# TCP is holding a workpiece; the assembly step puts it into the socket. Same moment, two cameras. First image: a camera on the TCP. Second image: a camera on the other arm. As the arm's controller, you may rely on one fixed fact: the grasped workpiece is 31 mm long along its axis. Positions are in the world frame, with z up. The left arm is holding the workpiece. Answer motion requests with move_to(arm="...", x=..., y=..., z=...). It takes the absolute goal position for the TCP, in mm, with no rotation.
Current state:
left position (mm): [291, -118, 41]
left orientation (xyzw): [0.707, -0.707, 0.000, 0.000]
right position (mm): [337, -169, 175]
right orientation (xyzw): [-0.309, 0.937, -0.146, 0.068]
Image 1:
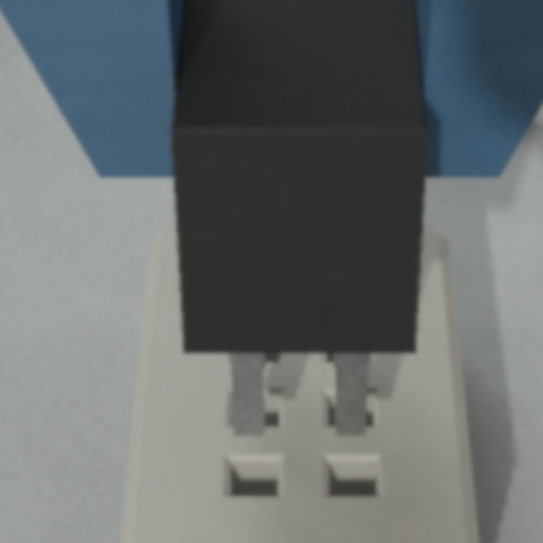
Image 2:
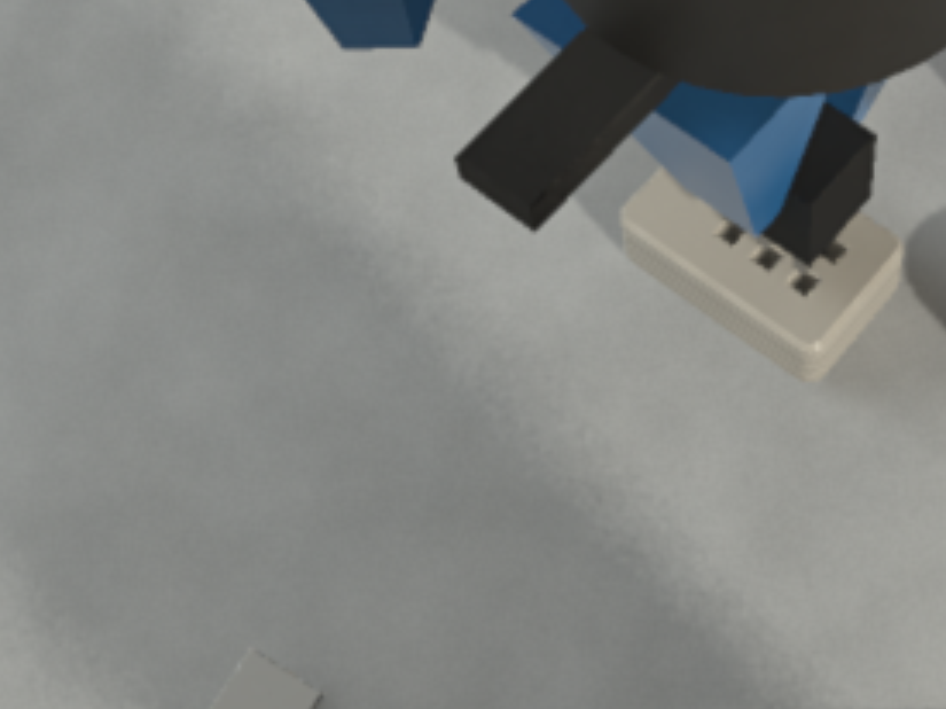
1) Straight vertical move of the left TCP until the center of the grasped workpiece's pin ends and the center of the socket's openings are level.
move_to(arm="left", x=291, y=-118, z=35)
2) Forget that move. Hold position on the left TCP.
move_to(arm="left", x=291, y=-118, z=41)
